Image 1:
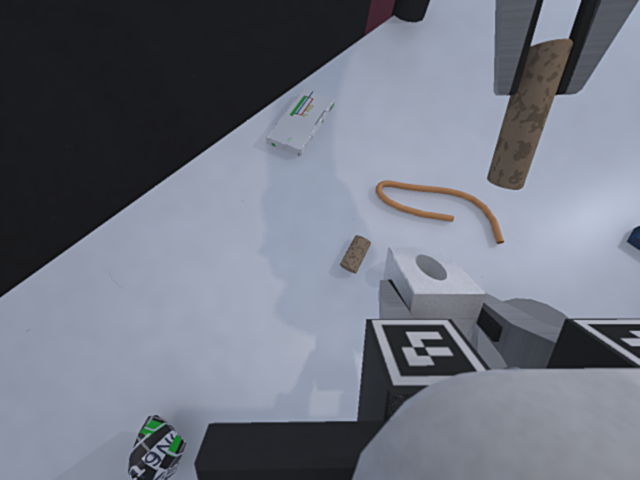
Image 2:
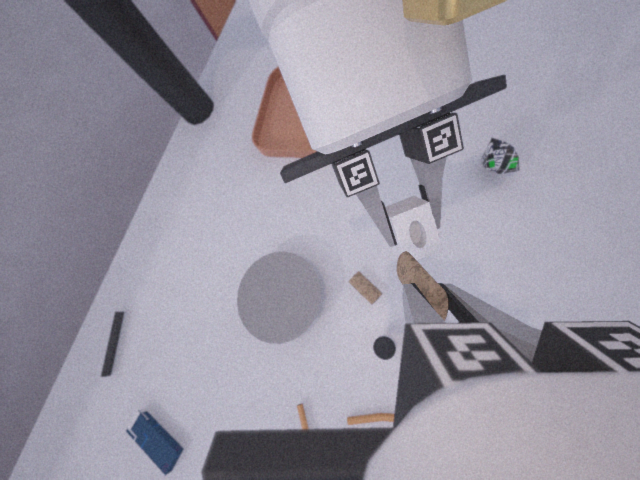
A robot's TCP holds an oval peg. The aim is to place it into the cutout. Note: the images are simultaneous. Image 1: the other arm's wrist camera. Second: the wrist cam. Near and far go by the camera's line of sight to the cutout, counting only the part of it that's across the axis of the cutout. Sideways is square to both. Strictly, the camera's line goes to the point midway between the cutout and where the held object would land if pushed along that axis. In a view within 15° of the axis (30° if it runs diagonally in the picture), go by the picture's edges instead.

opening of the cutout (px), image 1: (430, 266)
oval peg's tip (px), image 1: (503, 183)
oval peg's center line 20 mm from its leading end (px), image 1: (527, 107)
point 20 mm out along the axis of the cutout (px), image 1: (443, 209)
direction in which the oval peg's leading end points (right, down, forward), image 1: [-0.02, 0.90, 0.43]
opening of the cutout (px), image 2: (417, 234)
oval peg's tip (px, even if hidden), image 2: (405, 267)
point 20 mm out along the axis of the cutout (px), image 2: (433, 246)
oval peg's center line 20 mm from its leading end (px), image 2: (421, 289)
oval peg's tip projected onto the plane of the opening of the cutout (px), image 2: (389, 246)
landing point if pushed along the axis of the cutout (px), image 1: (477, 265)
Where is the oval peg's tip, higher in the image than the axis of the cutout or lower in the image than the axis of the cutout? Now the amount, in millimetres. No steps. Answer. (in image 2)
7 mm lower
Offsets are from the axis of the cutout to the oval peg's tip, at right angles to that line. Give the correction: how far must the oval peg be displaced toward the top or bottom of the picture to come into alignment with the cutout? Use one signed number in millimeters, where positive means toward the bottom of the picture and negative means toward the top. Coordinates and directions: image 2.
-7 mm
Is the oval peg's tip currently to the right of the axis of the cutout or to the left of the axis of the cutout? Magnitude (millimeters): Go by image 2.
15 mm left
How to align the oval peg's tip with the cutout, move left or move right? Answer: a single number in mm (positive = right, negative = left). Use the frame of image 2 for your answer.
15
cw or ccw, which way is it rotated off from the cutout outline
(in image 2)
cw
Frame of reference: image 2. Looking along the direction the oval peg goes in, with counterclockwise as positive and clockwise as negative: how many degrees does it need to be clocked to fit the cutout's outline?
16°
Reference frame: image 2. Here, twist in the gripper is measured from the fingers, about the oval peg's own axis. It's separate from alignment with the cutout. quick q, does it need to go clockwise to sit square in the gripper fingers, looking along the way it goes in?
yes
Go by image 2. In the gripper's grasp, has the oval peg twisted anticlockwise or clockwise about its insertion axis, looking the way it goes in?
Anticlockwise
